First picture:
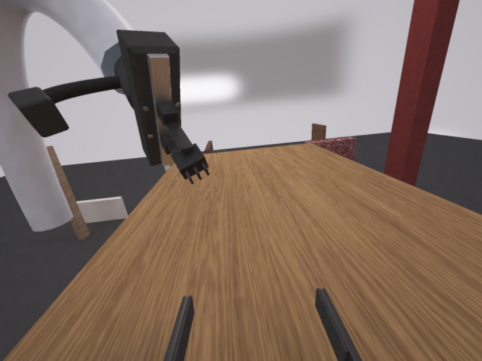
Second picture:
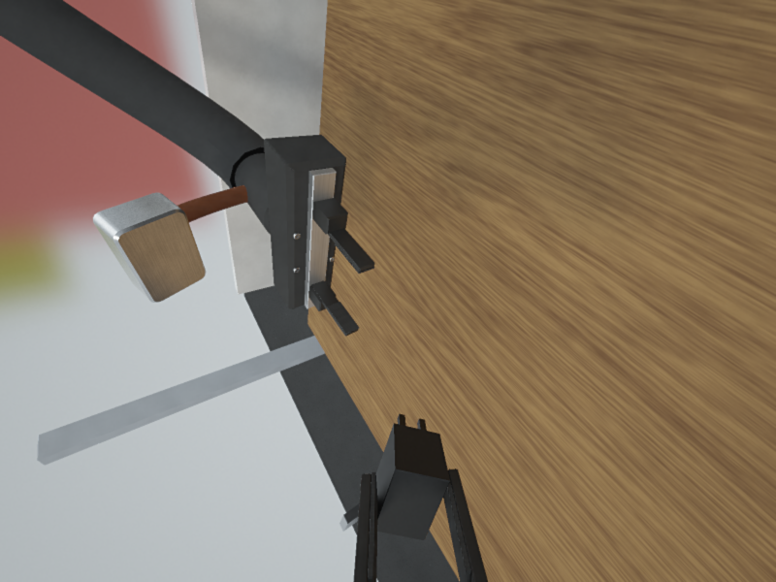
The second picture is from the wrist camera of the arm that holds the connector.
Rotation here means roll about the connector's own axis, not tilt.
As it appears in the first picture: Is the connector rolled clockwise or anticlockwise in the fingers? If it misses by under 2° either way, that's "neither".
anticlockwise
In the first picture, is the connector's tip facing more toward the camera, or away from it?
toward
